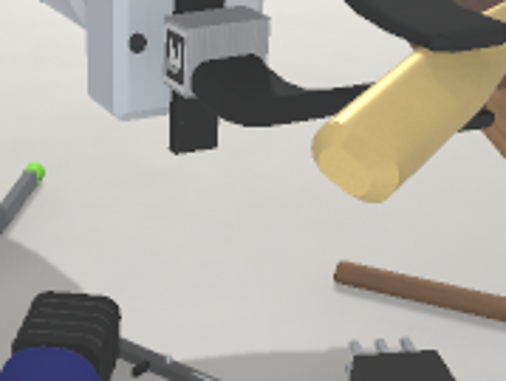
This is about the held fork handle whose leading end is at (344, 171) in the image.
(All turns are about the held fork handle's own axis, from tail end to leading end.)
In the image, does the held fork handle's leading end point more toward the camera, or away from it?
toward
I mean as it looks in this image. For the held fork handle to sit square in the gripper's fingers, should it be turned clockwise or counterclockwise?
counterclockwise
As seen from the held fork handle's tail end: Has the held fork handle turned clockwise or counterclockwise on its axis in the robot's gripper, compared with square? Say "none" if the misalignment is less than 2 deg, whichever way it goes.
counterclockwise
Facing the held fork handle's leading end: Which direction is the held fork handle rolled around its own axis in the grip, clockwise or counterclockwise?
clockwise
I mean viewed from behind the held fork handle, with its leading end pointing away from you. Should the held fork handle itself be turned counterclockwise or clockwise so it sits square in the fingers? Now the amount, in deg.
29 deg clockwise
